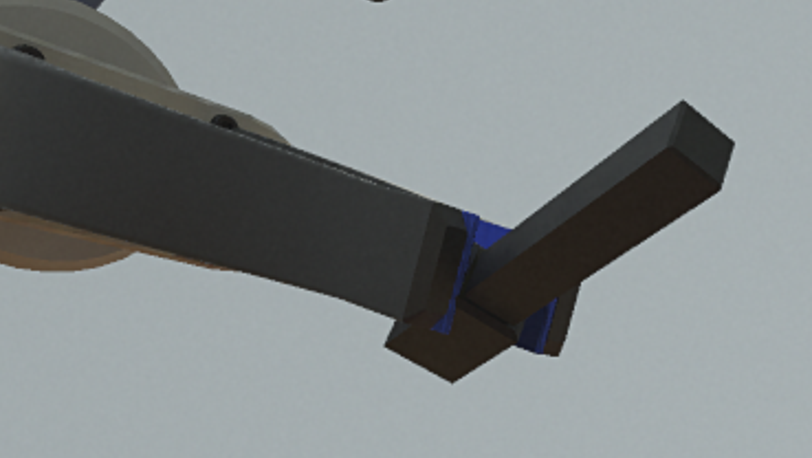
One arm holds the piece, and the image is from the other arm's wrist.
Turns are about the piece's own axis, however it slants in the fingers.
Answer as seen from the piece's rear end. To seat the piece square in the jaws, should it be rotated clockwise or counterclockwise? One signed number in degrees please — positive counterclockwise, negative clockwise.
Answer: -26
